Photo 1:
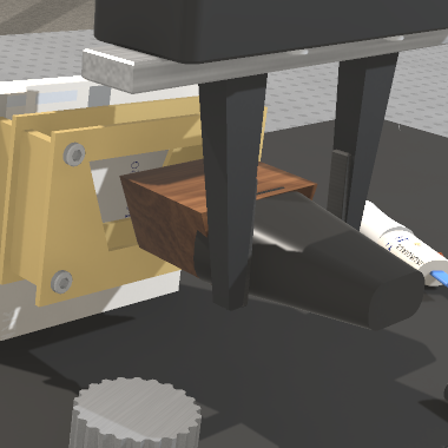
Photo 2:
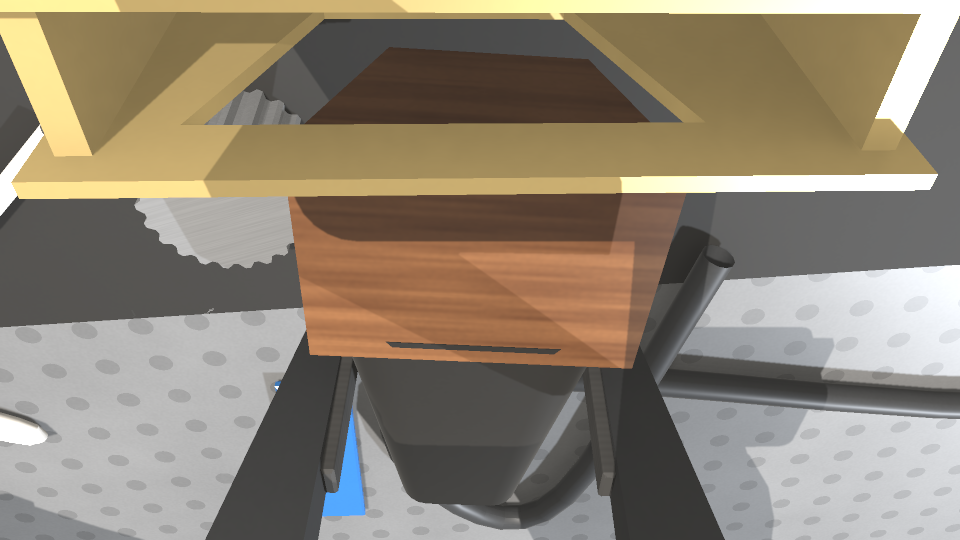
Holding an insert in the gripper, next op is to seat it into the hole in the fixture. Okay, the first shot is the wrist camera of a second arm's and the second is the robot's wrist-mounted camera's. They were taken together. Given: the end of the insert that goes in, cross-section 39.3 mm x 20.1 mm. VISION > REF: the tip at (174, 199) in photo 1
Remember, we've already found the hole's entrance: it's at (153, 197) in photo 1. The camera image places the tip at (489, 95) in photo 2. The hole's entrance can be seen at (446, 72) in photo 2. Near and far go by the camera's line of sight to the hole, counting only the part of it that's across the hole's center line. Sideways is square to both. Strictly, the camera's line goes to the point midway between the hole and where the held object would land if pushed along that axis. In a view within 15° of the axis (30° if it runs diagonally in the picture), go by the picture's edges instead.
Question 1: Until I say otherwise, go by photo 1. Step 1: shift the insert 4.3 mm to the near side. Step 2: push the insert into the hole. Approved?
No. Swing the insert's rear end 2.3° to the far side, pivoting on its tip. Twist it 2.7° clockwise, as seen from its rear end. Then make that move, and guide it straight in.
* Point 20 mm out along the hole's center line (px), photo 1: (209, 221)
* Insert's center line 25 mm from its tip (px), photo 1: (242, 230)
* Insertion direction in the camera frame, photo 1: [-0.72, -0.22, 0.65]
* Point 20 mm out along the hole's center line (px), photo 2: (447, 226)
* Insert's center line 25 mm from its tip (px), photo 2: (475, 272)
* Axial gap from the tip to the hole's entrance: 2.9 mm
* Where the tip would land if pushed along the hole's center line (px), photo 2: (490, 70)
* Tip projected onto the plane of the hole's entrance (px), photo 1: (166, 196)
